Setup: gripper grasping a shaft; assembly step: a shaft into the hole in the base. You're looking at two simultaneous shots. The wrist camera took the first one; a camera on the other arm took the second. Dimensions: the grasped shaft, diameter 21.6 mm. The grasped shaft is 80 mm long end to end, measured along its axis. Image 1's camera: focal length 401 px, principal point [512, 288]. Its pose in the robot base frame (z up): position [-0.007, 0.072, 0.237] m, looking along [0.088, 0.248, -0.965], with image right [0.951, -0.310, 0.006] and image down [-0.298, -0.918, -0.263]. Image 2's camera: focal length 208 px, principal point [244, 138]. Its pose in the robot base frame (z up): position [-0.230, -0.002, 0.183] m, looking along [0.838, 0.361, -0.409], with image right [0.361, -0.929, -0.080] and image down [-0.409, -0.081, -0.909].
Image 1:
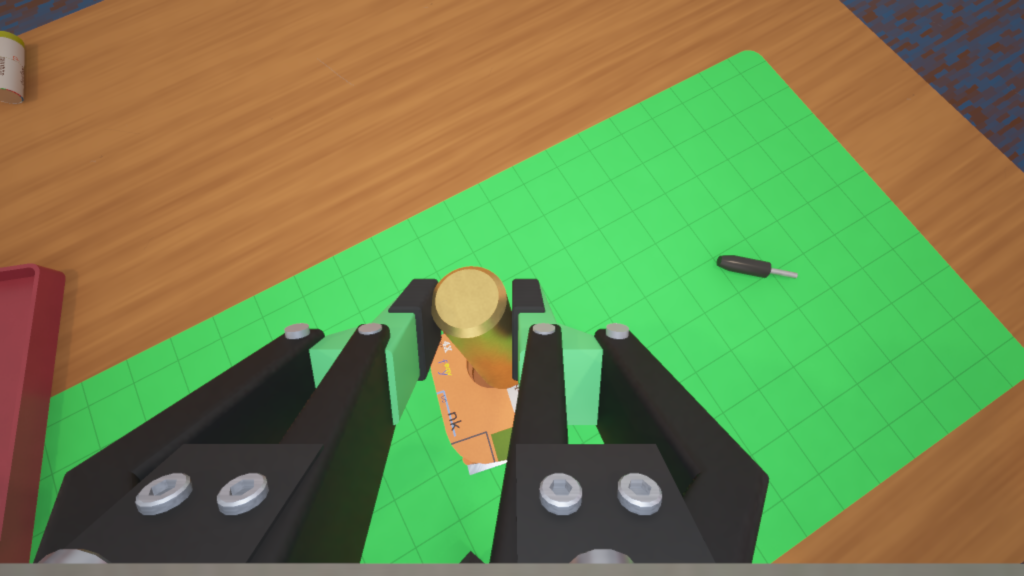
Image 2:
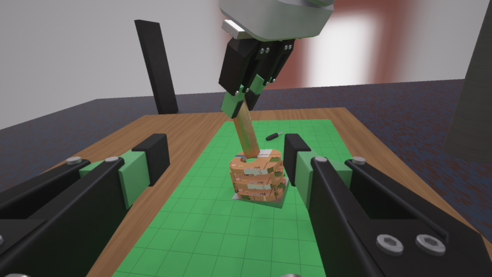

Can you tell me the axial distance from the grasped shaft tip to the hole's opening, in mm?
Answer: 3 mm
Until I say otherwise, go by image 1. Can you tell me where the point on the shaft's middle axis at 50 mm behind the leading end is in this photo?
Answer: [485, 331]
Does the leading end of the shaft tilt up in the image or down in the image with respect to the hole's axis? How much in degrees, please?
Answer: down, 1°
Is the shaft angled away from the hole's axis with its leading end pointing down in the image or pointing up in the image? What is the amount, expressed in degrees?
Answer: down, 1°
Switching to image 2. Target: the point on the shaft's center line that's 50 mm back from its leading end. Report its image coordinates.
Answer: [242, 119]
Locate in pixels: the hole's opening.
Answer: [248, 158]
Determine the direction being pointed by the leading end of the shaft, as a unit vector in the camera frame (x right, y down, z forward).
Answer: [0.27, 0.88, 0.39]
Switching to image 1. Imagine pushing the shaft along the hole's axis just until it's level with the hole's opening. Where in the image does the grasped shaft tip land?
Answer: [504, 367]
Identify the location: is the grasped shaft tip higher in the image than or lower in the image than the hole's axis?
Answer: lower
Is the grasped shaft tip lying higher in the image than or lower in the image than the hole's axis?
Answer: lower
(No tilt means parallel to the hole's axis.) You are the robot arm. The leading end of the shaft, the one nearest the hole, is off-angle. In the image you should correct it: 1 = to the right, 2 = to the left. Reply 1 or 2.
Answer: 2
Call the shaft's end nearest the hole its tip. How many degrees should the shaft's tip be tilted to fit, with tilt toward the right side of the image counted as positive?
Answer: -4°
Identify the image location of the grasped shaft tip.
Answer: [503, 365]
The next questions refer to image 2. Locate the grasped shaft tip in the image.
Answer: [252, 154]
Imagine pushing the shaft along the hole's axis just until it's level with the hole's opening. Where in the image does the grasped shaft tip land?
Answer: [252, 156]
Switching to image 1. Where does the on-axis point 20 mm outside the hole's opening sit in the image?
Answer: [487, 352]
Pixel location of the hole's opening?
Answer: [491, 362]
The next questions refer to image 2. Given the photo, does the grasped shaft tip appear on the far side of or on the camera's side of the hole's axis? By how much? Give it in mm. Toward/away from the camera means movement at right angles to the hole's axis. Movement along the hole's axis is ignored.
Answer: far side, 3 mm
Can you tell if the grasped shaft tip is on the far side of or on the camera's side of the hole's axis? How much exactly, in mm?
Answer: far side, 3 mm
